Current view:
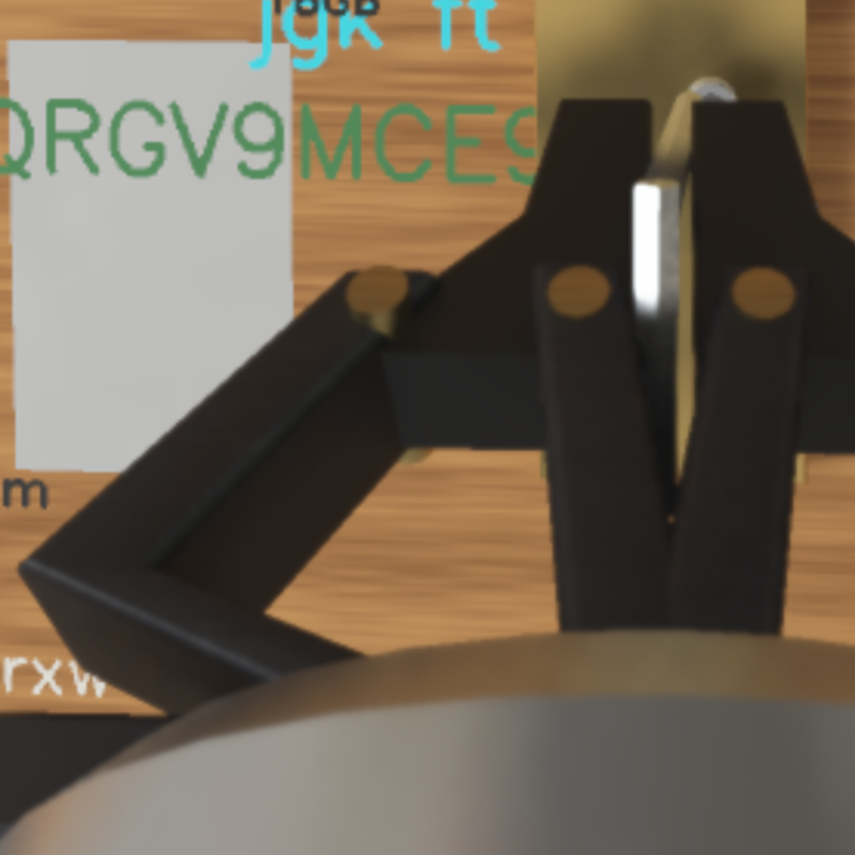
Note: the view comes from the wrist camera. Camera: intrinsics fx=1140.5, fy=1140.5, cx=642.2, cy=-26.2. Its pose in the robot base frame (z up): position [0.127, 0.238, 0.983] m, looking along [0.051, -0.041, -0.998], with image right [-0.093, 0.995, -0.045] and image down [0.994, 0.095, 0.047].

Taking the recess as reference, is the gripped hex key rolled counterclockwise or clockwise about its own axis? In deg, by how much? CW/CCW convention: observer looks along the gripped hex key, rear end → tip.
Unclear from this view: somewhere between 22° clockwise and 8° counterclockwise. A closer look or another angle would help.
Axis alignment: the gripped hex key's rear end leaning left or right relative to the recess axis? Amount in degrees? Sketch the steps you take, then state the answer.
Tip at (689, 102)
50 mm back along its center line: (669, 172)
If it were straight, that would be at (687, 192)
The difference has a component of 18.6 px left
At about 11.31 px/mm, that's 18.6 / 11.31 = 1.6 mm
Its rear end leans asin(1.6 / 50) = 2° that way, so its tip points right
So: left, 2°
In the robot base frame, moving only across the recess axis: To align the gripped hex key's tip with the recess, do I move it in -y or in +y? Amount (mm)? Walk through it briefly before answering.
Move right ≈ 3.1 mm, along [-0.09, 1.00, 0.00]
Move down in the image ≈ 3.8 mm, along [1.00, 0.09, 0.00]
y: 3.1 × 1.0 + 3.8 × 0.09 = 3.4 mm
So: +y, 3.4 mm
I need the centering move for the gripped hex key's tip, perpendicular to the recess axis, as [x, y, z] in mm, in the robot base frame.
[3.4, 3.5, 0.0]
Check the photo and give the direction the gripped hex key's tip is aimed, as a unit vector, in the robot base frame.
[0.03, 0.04, -1.00]
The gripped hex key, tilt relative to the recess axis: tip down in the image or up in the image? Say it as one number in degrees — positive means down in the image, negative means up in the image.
2
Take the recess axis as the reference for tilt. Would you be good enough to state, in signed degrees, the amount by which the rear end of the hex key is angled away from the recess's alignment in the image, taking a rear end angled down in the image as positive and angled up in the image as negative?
-2°
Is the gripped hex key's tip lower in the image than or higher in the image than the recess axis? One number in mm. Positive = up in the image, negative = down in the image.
3.8
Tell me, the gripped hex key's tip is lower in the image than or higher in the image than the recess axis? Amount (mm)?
higher, 3.8 mm
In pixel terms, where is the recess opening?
(711, 107)
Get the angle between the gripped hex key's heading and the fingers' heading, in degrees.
35°
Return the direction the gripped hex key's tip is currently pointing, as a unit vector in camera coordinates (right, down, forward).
[0.08, -0.01, 1.00]
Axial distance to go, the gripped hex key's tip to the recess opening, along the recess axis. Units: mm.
Unclear from nearly end-on: roughly 10 to 29 mm. A look from the side would settle it.
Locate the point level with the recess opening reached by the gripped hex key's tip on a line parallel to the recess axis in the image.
(690, 82)
